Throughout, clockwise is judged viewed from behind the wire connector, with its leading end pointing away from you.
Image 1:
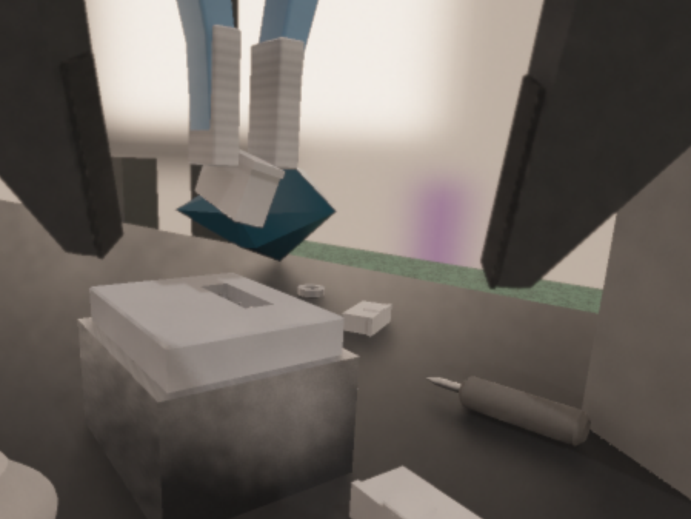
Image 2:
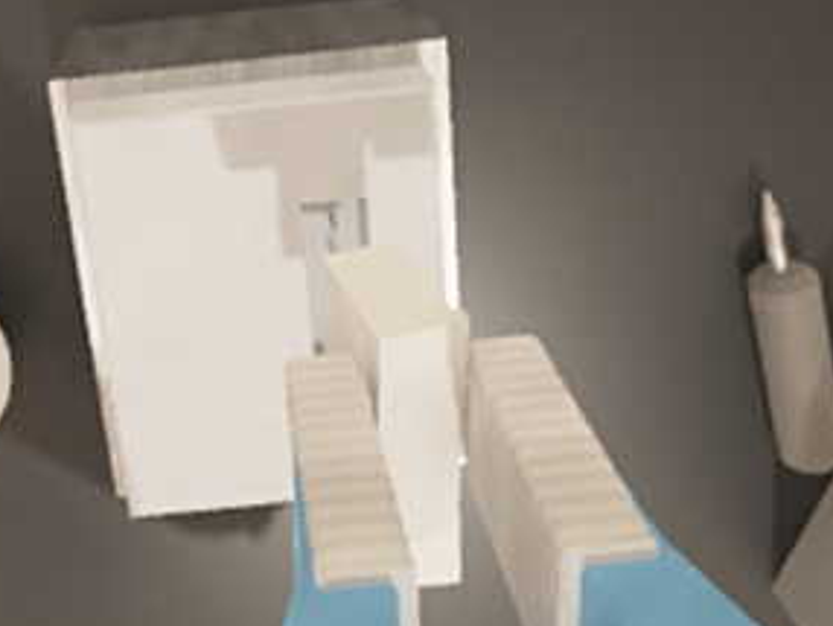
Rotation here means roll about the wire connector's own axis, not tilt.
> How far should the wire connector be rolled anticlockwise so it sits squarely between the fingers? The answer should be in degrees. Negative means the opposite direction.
1
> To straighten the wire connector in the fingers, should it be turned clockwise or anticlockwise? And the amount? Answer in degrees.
anticlockwise, 1°
